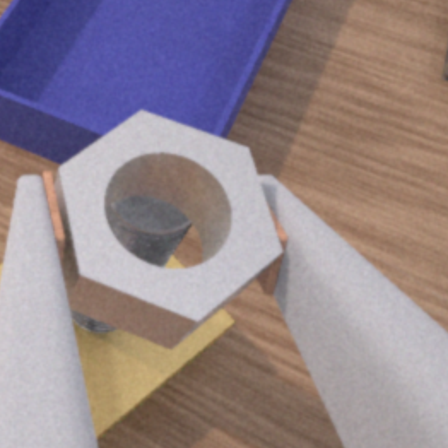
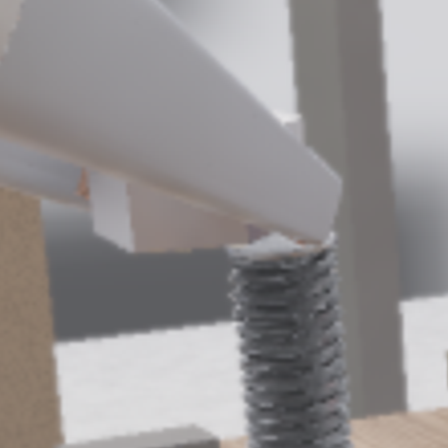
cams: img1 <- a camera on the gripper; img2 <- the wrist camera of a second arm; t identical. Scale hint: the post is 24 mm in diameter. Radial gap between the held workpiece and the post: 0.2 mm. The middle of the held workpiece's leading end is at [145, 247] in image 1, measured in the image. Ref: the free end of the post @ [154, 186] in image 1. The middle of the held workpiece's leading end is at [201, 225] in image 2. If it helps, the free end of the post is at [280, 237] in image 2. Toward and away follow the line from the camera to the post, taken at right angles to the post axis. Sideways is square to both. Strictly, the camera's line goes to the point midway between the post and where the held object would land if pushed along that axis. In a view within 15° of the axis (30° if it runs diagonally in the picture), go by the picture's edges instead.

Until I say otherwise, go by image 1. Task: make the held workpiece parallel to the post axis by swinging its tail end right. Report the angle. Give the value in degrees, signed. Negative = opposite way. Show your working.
Leading end at [145, 247]
20 mm back along its center line: [167, 209]
If it were straight, that would be at [167, 209]
The difference has a component of 0.0 px left
At about 5.39 px/mm, that's 0.0 / 5.39 = 0.0 mm
Its tail end leans asin(0.0 / 20) = 0° that way
Answer: 0
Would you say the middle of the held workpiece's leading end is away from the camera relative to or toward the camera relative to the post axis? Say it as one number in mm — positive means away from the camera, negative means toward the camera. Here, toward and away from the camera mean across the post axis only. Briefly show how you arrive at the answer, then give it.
Image 1: leading end at [145, 247], post at [154, 186]
Image 2: leading end at [201, 225], post at [280, 237]
Let g be the gap along the axis, d the offset away from image 1's camera, and s the offset to the right in image 1
s ≈ 4.4 mm
In image 1 it looks -12.7 mm out along the axis: 0.49 g + 0.87 d - 0.02 s = -12.7
In image 2 it looks 3.9 mm out along the axis: 0.97 g + 0.07 d - 0.23 s = 3.9
Solving: g = 6.4 mm, d = -18.1 mm
Answer: -18.1
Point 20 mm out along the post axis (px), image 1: [175, 144]
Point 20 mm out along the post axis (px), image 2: [272, 144]
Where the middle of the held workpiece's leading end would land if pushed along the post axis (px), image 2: [204, 256]
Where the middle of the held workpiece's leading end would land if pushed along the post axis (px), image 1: [139, 258]
